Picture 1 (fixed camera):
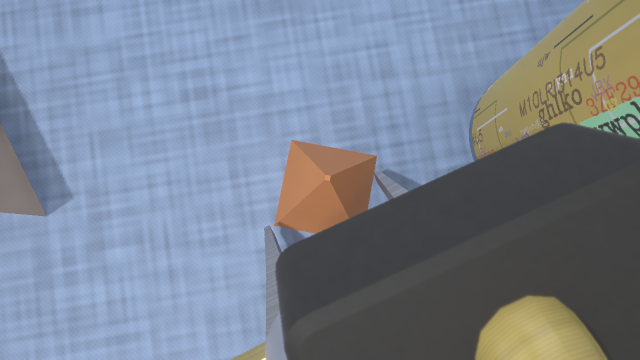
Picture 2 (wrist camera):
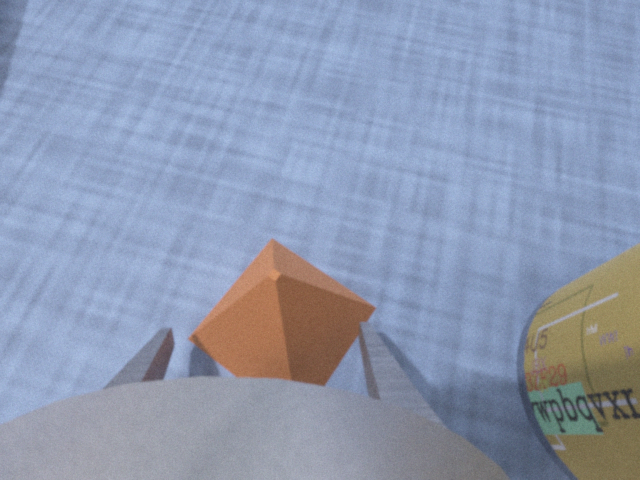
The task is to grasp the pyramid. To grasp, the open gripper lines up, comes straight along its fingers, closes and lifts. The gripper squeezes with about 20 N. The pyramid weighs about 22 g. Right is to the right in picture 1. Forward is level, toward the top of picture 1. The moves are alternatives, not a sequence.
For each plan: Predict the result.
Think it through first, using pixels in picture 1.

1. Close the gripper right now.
Open fingertips: (271, 228) and (375, 177)
Their height above the table: 12 mm
Way in: clear.
The fingers overlap it by 13 mm from their tips.
They meet a corner or a slope.
That's too steep for friction to hold.
Answer: It slips out of the fingers as they lift.

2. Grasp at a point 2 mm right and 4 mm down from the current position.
Open fingertips: (275, 228) and (377, 177)
Their height above the table: 8 mm
Way in: clear.
The fingers overlap it by 15 mm from their tips.
They meet a corner or a slope.
That's too steep for friction to hold.
Answer: It slips out of the fingers as they lift.
